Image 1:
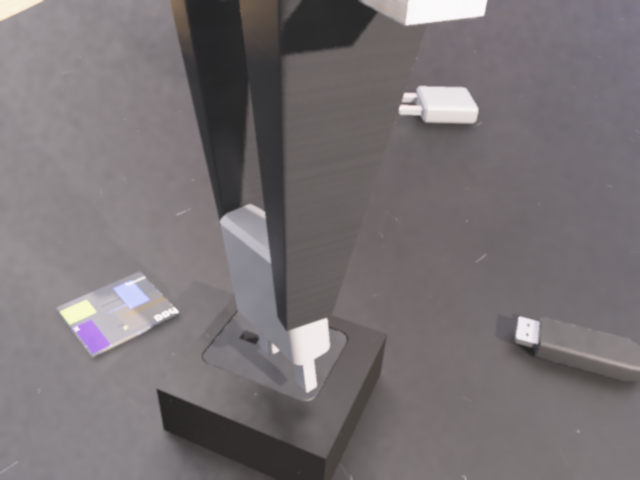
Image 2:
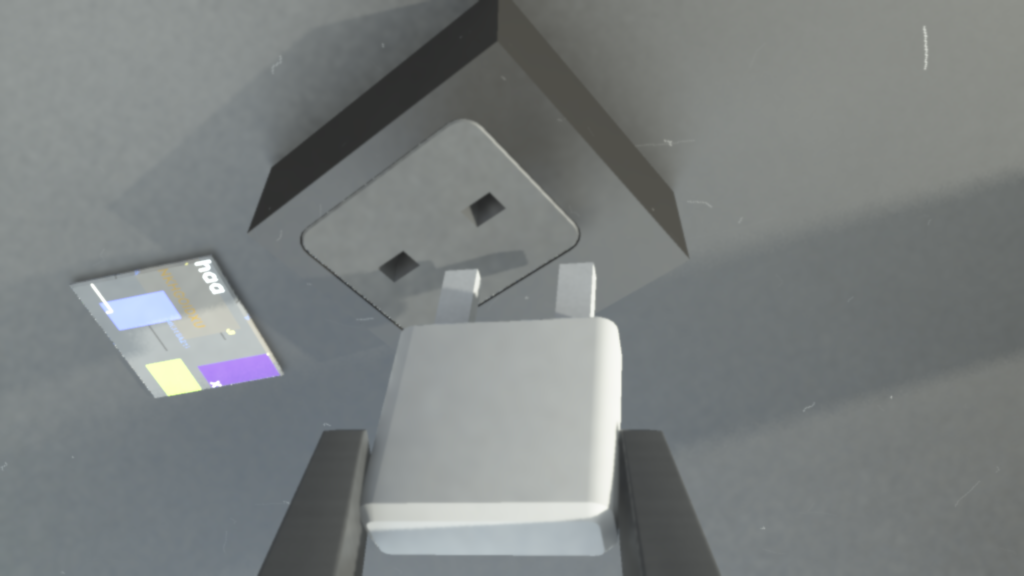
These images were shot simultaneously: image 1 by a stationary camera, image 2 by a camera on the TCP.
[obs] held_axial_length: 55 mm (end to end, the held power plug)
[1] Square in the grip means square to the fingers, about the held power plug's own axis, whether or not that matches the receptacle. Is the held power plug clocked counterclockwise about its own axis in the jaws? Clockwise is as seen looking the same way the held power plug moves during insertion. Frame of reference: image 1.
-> yes
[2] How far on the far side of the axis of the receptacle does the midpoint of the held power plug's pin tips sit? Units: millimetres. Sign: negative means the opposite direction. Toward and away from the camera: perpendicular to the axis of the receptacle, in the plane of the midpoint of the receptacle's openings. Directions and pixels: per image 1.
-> -15.3
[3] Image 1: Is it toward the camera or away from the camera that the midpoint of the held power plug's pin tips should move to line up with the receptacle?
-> away
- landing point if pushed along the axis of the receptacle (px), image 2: (520, 250)
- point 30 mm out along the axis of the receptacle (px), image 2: (428, 349)
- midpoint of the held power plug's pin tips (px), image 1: (287, 366)
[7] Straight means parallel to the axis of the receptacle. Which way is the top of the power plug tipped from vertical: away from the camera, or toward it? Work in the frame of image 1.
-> away
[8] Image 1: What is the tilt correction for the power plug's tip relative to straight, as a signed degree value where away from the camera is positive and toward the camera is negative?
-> +3°
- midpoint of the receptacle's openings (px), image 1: (276, 346)
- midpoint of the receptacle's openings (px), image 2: (439, 239)
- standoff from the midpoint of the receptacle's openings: 6.5 mm
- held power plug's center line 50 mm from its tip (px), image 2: (489, 505)
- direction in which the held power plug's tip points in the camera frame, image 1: [0.08, 0.83, 0.56]
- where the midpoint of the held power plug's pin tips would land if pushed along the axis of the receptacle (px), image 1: (287, 379)
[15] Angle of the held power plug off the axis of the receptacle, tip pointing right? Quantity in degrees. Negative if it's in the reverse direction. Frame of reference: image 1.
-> 7
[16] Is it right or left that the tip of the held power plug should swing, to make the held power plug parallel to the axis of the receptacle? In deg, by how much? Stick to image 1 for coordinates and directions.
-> left, 7°
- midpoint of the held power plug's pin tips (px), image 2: (520, 272)
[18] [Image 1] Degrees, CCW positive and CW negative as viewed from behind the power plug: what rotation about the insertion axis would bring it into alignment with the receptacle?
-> 29°
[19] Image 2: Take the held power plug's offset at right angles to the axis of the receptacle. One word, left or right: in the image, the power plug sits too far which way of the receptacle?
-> right
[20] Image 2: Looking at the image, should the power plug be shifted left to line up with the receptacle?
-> Yes
